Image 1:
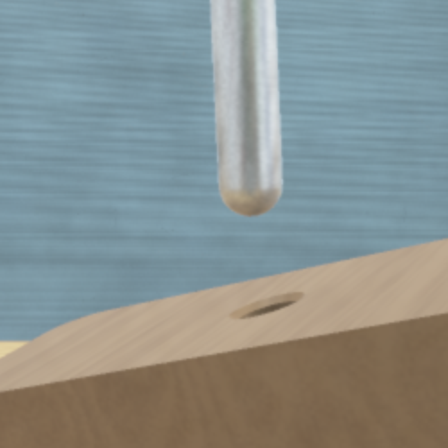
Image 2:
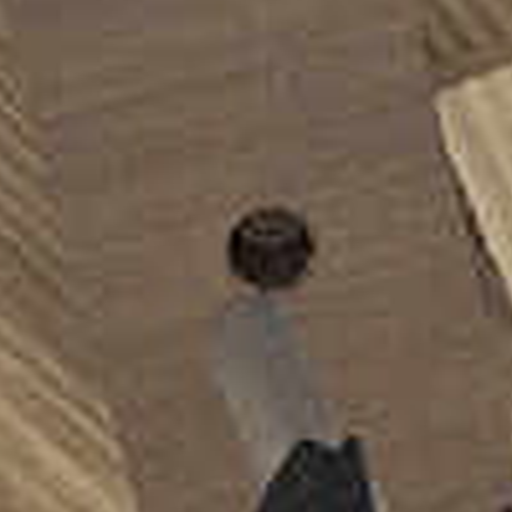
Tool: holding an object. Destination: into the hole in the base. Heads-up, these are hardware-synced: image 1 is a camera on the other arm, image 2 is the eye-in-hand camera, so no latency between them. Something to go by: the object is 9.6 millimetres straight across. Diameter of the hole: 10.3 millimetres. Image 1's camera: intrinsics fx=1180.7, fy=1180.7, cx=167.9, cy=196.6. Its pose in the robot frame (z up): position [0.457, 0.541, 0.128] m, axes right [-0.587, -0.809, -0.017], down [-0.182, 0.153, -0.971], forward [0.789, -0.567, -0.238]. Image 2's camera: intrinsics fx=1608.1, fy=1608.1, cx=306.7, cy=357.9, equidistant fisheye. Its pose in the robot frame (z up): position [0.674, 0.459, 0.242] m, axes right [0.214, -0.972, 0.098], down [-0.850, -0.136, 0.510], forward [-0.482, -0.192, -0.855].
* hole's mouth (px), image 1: (266, 305)
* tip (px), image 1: (251, 215)
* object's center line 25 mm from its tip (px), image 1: (244, 46)
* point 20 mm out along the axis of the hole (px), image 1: (228, 182)
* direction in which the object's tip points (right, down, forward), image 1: [0.05, 1.00, 0.07]
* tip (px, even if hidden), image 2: (239, 318)
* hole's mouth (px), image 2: (269, 250)
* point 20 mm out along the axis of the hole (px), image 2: (269, 277)
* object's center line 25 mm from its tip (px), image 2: (281, 409)
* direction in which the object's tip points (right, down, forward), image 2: [-0.20, -0.38, 0.90]
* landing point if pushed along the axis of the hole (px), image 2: (242, 295)
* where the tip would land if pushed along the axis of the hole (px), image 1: (280, 309)
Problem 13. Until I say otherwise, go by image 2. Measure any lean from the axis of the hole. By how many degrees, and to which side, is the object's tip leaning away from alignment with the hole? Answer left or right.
10.5 degrees, left
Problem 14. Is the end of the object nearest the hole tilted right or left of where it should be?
left
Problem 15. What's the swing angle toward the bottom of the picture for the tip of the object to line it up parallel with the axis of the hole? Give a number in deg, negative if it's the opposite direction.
10.2
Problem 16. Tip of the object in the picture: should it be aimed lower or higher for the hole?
lower
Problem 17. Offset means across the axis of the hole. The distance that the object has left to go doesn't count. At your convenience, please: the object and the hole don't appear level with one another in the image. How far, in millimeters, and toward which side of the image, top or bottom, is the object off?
Toward the bottom, 5.6 mm
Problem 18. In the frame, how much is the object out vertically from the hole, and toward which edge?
5.6 mm, toward the bottom edge
